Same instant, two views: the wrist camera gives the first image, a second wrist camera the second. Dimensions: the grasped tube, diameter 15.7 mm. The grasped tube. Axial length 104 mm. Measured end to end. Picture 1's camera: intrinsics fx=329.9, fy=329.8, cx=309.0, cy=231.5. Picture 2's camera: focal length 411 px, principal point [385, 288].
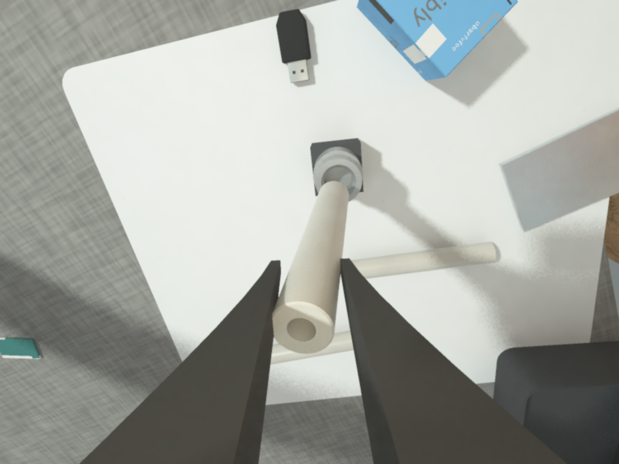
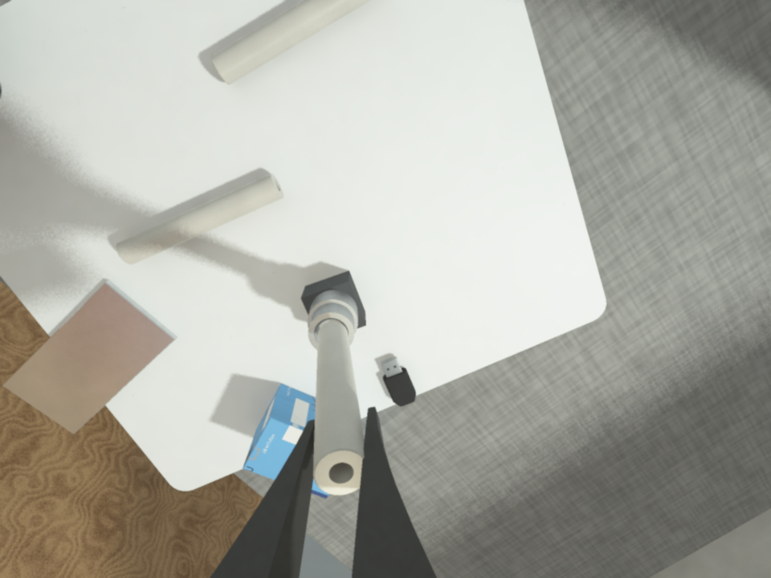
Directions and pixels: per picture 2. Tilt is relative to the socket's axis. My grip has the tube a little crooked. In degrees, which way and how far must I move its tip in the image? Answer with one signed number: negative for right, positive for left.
-3.8°

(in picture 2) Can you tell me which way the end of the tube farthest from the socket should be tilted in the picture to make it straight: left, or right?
Left

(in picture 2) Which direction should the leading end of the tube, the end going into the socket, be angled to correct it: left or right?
right

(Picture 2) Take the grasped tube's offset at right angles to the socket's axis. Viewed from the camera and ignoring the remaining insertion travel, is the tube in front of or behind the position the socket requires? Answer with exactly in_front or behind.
in_front

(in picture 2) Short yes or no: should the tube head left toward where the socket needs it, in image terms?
Yes

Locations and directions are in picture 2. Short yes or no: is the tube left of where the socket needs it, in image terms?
No

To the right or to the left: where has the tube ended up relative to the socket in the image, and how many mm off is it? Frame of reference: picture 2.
To the right, 1.0 mm

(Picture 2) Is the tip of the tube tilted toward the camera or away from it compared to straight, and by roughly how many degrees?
Away from the camera, 3.7°
